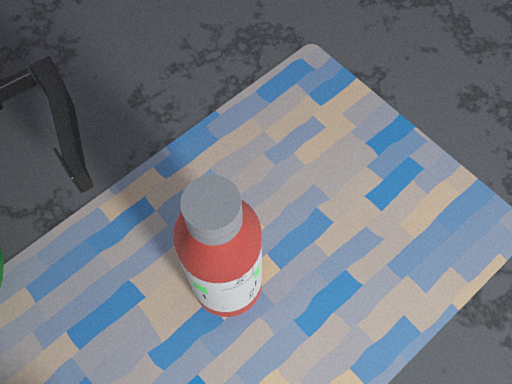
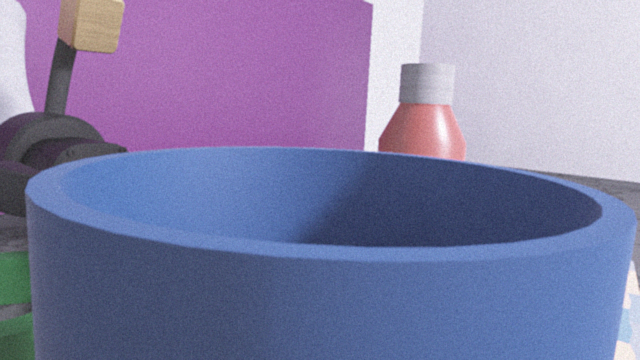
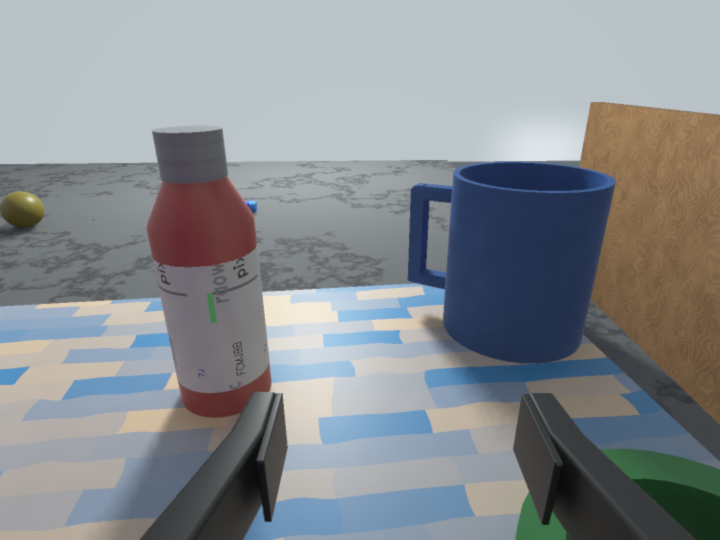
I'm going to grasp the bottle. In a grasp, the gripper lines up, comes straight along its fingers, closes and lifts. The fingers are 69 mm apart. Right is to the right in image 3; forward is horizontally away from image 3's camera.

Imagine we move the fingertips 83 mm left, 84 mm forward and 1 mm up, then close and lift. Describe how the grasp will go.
It's held firmly, and lifts cleanly.

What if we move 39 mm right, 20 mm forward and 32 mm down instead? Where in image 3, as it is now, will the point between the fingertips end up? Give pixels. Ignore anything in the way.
(498, 451)

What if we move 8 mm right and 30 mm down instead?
(421, 492)

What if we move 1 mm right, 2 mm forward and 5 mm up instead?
(404, 402)

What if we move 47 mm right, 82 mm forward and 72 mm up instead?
(504, 135)

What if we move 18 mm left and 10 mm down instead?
(339, 445)

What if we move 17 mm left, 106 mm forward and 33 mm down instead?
(350, 332)

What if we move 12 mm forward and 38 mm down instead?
(394, 480)

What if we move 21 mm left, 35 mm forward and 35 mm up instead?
(332, 267)
